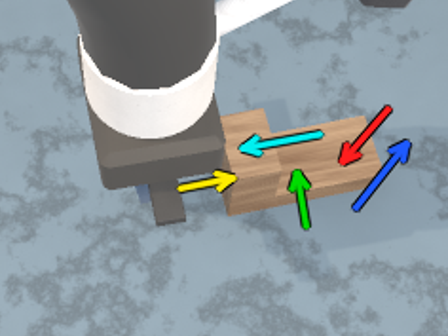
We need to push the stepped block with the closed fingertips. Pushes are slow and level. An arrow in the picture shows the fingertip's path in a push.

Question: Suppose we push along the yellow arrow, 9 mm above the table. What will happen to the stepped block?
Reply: It slides along with almost no turn.
